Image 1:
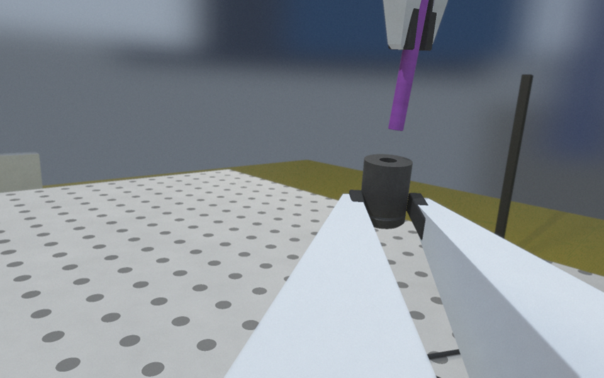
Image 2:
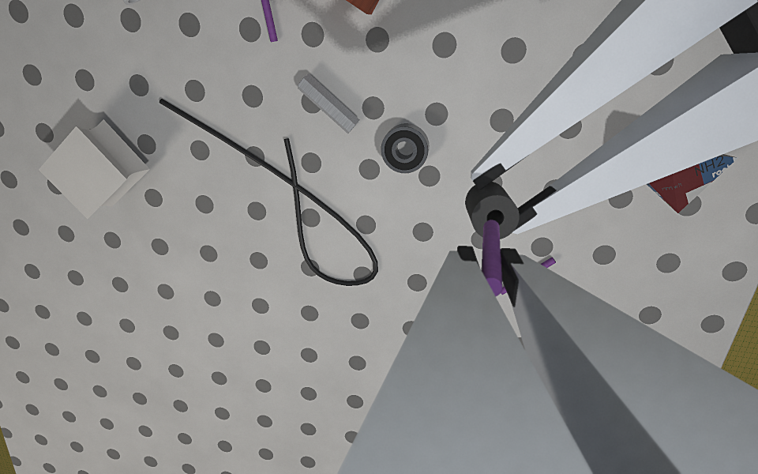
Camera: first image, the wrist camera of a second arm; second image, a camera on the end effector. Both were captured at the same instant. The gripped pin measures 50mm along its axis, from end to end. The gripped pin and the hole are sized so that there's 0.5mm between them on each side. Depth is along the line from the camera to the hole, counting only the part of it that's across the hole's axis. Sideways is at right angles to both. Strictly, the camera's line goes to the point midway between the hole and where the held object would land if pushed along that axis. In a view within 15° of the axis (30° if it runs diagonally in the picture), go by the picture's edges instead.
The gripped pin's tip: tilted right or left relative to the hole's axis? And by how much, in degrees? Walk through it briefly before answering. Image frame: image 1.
Tip at (395, 129)
20 mm back along its center line: (406, 72)
If it were straight, that would be at (402, 71)
The difference has a component of 4.3 px right
At about 2.98 px/mm, that's 4.3 / 2.98 = 1.4 mm
Its rear end leans asin(1.4 / 20) = 4° that way, so its tip points left
Answer: 4° left
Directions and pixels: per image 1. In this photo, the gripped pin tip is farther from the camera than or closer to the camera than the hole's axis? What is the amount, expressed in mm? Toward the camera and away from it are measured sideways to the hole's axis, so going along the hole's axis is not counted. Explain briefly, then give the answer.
Image 1: tip at (395, 129), hole at (388, 160)
Image 2: tip at (491, 227), hole at (495, 218)
Let g be the gap along the axis, d the offset away from image 1's camera, and s the offset to the right in image 1
s ≈ 1.4 mm
In image 1 it looks 11.0 mm out along the axis: 0.97 g + 0.25 d = 11.0
In image 2 it looks -2.7 mm across the axis (right is positive): -1.0 d + 0.05 s = -2.7
Solving: g = 10.6 mm, d = 2.8 mm
Answer: 2.8 mm farther
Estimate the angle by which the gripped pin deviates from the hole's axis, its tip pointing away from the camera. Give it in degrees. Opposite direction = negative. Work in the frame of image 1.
-8
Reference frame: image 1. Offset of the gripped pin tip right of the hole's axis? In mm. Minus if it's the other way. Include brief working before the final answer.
Tip at (395, 129), hole at (388, 160)
Gap along the axis ≈ 10.6 mm
Pushed straight in, it lands at (392, 158)
Its miss has a component of 3.9 px right
Scale that way ≈ 2.8 px/mm
Offset = 3.9 / 2.8 = 1.4 mm
Answer: 1.4
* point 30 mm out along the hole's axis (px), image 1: (397, 73)
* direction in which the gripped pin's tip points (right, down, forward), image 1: [-0.13, 0.96, 0.23]
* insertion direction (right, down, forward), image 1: [-0.03, 0.94, 0.34]
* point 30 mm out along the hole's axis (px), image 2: (511, 246)
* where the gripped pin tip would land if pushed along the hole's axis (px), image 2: (486, 218)
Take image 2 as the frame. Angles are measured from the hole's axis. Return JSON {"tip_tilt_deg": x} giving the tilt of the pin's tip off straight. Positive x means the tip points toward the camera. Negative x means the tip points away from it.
{"tip_tilt_deg": -4}
